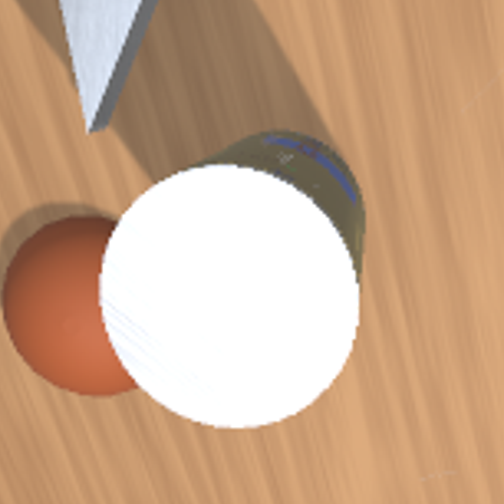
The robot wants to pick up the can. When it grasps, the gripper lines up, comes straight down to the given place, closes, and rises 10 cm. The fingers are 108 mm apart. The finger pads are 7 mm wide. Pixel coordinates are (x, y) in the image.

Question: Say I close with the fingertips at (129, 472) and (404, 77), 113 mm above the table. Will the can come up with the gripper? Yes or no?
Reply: Yes
